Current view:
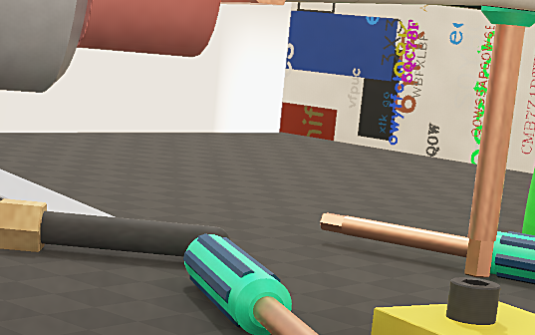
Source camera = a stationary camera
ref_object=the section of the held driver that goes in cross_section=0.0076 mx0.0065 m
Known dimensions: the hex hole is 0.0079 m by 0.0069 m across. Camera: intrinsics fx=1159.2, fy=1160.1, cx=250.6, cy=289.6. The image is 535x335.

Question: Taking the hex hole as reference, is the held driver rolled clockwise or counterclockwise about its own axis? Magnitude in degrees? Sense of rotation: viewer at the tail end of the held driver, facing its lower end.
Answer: Counterclockwise, 14°
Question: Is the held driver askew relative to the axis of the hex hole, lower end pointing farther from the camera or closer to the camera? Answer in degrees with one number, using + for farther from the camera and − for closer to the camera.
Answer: 0
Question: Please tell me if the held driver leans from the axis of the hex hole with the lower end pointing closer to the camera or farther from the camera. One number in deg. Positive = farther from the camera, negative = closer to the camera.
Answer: 0
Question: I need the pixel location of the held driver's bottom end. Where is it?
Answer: [476, 275]
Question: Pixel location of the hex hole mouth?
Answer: [475, 282]
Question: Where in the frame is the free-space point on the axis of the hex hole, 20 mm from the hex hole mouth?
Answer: [485, 209]
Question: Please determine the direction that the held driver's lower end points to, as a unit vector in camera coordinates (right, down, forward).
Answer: [-0.09, 0.97, 0.21]
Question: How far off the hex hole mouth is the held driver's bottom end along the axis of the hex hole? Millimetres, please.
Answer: 2.0 mm
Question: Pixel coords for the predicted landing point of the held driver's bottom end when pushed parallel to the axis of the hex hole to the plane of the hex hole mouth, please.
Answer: [475, 282]
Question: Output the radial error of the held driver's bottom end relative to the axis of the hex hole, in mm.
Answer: 0.1 mm
